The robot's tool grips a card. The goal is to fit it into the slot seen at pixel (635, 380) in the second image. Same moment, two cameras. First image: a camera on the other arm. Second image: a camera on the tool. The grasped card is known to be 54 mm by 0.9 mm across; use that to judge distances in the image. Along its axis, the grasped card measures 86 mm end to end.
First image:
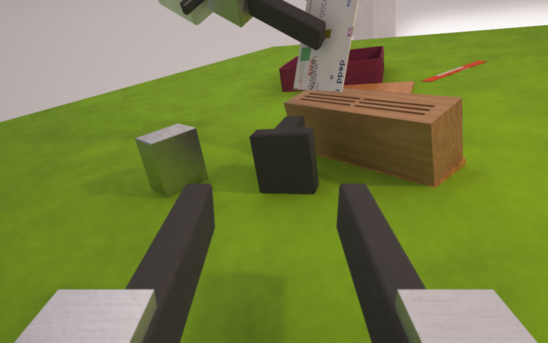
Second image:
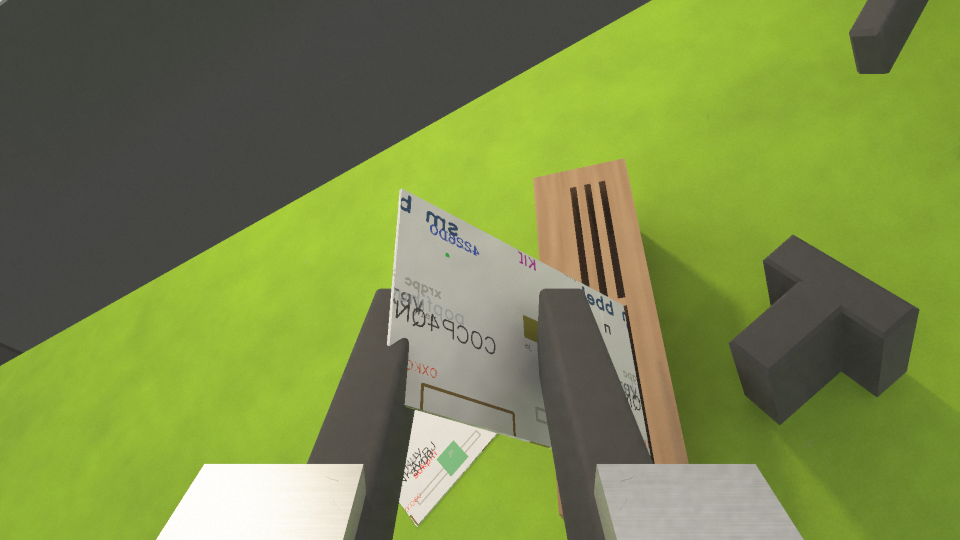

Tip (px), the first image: (316, 90)
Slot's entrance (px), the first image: (323, 101)
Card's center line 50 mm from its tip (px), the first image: (326, 25)
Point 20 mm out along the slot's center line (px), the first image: (318, 77)
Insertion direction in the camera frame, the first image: [0.26, 0.83, 0.49]
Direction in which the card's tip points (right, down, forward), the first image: [-0.15, 0.98, 0.15]
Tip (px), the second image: (636, 384)
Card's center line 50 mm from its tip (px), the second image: (513, 332)
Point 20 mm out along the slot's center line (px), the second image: (629, 351)
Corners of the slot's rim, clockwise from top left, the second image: (619, 306), (626, 305), (655, 470), (646, 471)
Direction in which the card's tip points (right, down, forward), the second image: [0.76, 0.36, 0.54]
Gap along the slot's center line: 0.0091 m
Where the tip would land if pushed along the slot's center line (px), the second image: (639, 396)
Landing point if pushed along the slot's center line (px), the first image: (318, 101)
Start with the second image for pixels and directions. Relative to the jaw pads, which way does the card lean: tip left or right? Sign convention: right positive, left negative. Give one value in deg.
+49.3
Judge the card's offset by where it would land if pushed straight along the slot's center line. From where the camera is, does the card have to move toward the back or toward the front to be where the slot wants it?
back
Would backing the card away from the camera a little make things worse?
No
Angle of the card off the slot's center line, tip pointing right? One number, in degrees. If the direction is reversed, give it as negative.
+32.1
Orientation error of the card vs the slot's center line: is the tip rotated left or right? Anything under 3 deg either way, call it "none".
Right
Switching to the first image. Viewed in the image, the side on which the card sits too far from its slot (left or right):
Left
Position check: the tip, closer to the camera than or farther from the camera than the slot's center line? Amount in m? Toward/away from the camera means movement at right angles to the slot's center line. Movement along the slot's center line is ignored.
Farther, 0.0036 m
